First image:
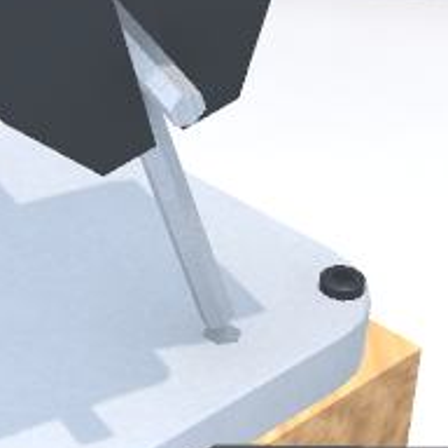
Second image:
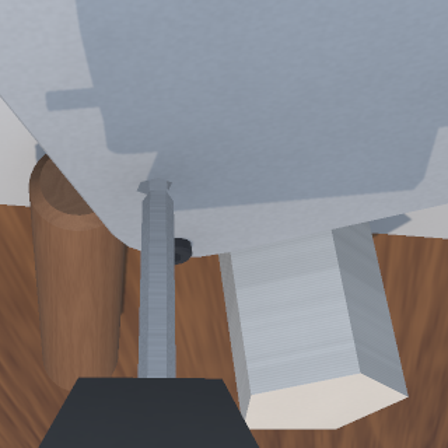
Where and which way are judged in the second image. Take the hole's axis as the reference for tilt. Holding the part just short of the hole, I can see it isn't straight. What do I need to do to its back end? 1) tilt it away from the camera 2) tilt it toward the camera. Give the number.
1

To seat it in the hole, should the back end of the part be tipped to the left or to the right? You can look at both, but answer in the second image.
right

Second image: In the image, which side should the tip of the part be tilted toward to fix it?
Left

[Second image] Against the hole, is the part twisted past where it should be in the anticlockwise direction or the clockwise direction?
clockwise
